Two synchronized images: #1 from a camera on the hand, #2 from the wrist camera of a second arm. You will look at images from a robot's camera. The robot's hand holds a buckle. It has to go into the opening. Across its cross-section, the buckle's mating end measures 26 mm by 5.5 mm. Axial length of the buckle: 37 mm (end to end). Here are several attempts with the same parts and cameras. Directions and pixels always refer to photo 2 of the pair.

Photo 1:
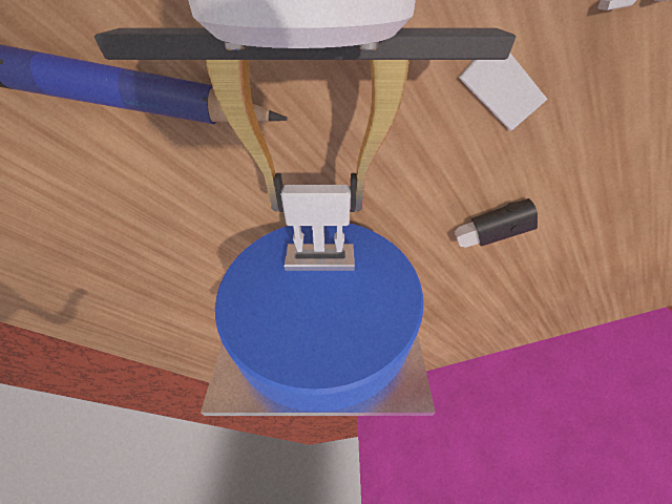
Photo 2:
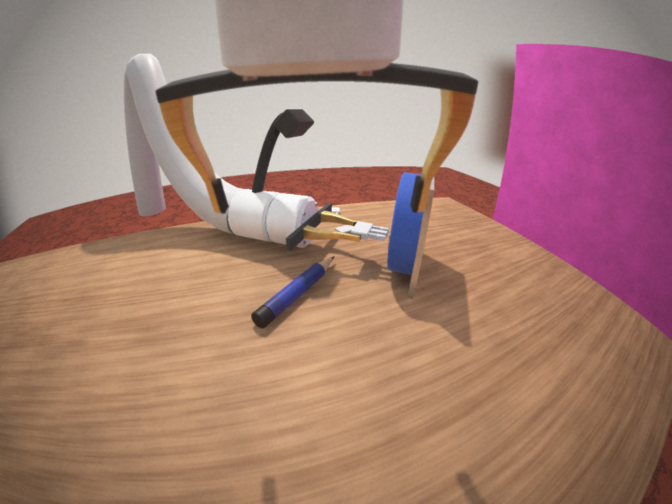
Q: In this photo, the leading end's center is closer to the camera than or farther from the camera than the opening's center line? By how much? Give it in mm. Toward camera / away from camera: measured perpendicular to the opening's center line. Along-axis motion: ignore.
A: 0.0 mm
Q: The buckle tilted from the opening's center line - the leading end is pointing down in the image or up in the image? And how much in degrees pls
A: 0°
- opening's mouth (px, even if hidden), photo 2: (391, 235)
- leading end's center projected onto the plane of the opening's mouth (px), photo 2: (391, 235)
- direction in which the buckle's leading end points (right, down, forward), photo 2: [0.94, 0.18, -0.27]
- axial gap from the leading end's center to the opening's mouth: 4.6 mm

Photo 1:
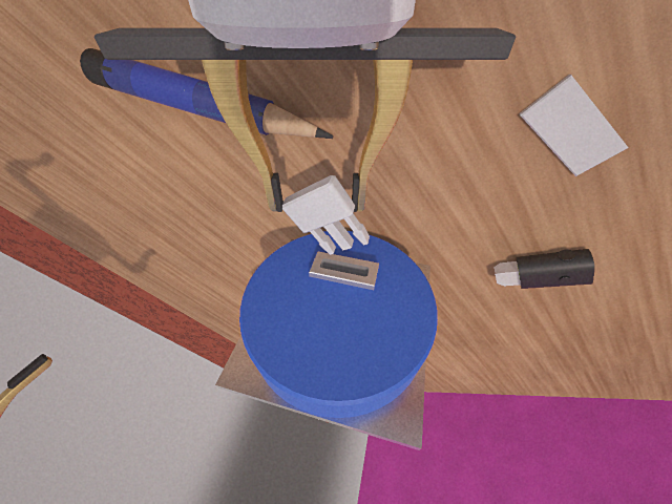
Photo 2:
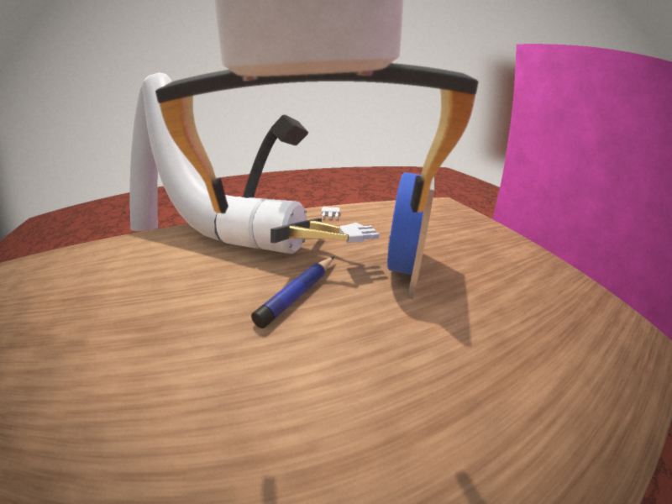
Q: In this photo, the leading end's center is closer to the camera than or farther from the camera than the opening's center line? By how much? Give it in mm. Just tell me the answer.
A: farther, 2.0 mm
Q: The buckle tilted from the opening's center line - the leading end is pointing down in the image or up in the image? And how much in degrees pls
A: up, 13°
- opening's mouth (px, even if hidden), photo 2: (391, 235)
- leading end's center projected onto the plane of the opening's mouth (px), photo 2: (391, 234)
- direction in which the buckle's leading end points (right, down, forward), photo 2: [0.97, -0.09, 0.24]
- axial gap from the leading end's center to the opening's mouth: 18.3 mm
